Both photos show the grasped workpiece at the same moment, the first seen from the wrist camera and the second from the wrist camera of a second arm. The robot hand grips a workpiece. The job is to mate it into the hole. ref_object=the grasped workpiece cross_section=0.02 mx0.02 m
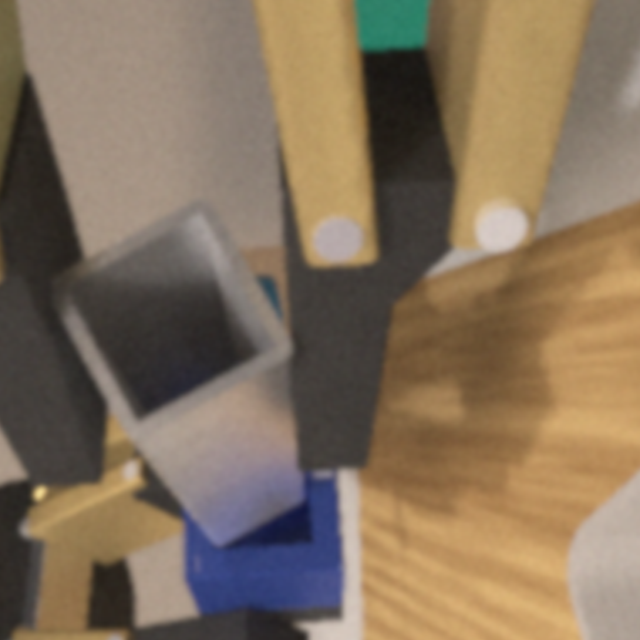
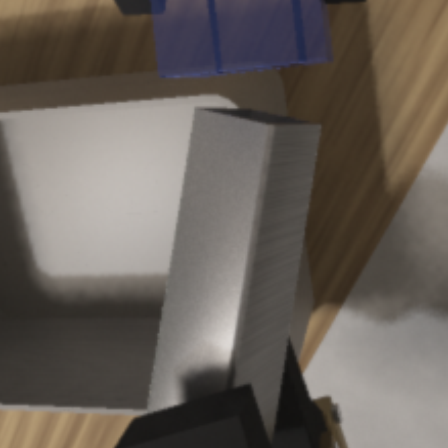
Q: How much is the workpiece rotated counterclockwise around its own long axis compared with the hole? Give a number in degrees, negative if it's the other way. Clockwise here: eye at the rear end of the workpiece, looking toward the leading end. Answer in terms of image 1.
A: 26
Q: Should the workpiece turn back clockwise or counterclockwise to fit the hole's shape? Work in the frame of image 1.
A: clockwise
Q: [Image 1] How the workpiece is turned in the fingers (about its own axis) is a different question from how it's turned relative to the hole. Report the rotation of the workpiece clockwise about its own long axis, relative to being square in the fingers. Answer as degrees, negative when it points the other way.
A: -26
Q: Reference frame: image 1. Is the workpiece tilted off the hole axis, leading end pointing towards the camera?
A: No
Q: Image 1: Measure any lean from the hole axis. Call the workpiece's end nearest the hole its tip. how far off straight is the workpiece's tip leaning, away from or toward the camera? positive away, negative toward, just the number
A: +15°
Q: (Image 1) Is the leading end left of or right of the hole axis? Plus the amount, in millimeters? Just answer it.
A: 4.0 mm left
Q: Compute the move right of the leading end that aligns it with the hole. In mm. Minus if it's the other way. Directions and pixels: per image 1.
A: 4.0
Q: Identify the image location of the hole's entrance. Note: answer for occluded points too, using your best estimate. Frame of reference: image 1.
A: (261, 501)
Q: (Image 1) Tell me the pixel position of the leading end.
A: (237, 479)
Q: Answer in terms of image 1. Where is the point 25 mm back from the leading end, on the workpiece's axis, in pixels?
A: (223, 446)
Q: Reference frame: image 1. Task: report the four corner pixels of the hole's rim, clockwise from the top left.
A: (211, 460), (308, 454), (313, 543), (213, 549)
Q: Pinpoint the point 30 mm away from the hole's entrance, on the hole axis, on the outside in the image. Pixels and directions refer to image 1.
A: (249, 424)
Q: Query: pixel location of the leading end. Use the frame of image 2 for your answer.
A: (259, 115)
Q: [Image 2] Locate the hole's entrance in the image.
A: (257, 68)
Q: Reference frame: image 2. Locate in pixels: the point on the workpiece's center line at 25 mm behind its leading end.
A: (241, 234)
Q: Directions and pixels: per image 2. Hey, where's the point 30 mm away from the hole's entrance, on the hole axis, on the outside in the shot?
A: (272, 207)
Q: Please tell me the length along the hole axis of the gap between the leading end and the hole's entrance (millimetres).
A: 10.0
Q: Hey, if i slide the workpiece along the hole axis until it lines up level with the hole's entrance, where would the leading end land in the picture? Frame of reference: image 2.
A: (254, 68)
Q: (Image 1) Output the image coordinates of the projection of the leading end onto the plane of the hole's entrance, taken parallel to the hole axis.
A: (241, 501)
